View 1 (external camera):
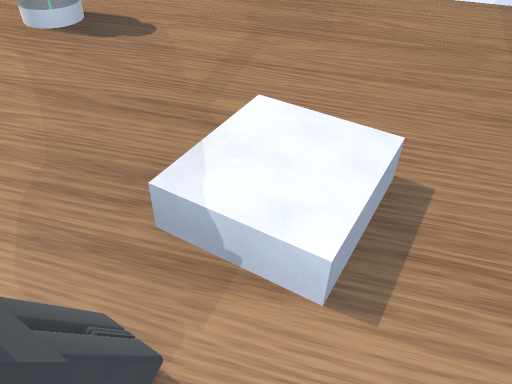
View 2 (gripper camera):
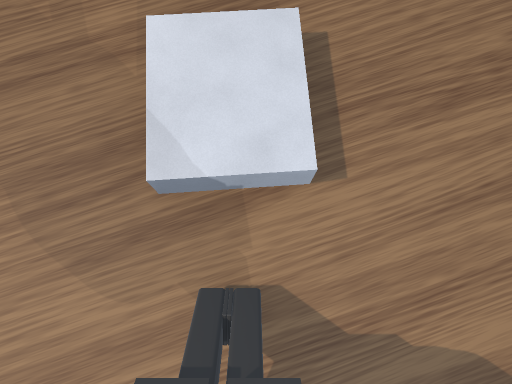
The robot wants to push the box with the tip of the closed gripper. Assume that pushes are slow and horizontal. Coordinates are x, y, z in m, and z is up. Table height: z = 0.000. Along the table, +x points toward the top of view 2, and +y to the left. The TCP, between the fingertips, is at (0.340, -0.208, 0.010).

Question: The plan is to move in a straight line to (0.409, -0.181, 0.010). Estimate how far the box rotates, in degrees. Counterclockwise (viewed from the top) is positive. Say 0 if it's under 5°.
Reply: -14
